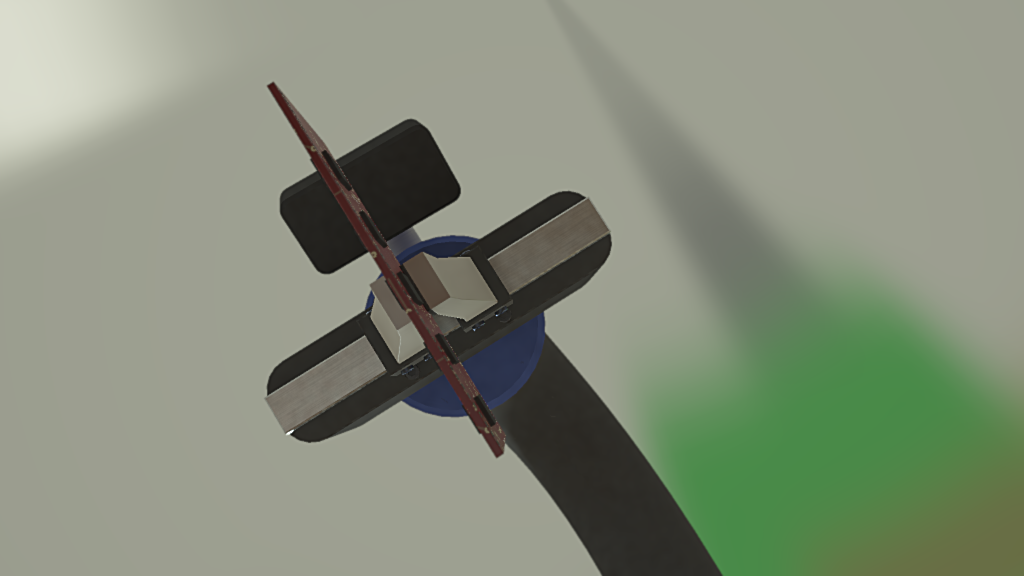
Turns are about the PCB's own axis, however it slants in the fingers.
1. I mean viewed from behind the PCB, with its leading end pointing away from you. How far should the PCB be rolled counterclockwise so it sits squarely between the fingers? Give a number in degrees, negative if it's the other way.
0
